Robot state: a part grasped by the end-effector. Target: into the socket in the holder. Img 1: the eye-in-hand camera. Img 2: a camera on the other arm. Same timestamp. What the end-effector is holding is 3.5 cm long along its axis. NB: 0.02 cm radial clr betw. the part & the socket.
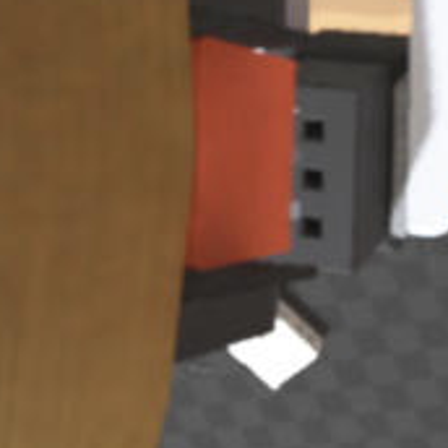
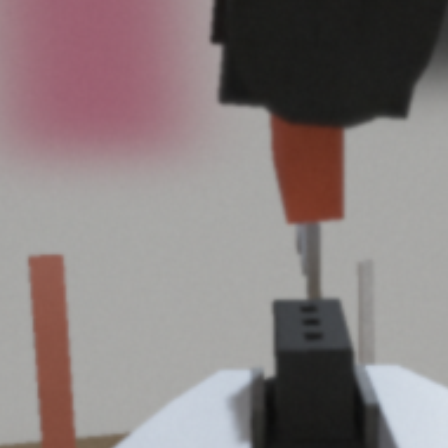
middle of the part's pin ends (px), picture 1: (293, 156)
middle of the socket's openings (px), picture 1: (312, 178)
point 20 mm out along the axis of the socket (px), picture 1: (245, 237)
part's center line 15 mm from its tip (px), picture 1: (245, 154)
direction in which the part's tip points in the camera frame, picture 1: [0.28, -0.01, 0.96]
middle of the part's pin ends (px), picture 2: (308, 272)
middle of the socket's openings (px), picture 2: (310, 322)
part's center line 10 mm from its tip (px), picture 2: (306, 196)
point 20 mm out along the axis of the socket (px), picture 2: (308, 163)
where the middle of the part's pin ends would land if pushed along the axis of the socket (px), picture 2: (309, 334)
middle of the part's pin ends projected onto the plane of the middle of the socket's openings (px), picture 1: (317, 136)

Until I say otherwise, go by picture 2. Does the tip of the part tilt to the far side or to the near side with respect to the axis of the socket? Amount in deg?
15° to the far side

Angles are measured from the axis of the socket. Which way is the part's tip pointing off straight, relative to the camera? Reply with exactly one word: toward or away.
away

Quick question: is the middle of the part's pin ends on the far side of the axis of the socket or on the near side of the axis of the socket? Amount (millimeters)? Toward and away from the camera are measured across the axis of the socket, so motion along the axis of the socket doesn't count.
4.4 mm to the near side

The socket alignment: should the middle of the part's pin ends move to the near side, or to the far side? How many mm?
4.4 mm to the far side

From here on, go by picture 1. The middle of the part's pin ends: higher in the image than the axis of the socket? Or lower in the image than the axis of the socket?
higher

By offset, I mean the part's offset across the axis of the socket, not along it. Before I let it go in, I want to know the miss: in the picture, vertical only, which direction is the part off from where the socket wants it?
Up
